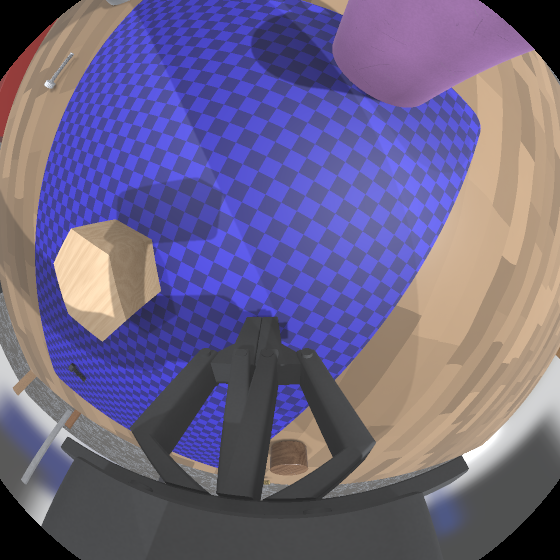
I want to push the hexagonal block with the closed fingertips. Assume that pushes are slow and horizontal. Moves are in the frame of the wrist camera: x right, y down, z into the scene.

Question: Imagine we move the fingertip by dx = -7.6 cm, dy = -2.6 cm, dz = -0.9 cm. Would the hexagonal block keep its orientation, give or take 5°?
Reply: Yes

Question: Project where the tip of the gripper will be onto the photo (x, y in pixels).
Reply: [134, 278]

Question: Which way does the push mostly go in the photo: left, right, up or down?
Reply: left
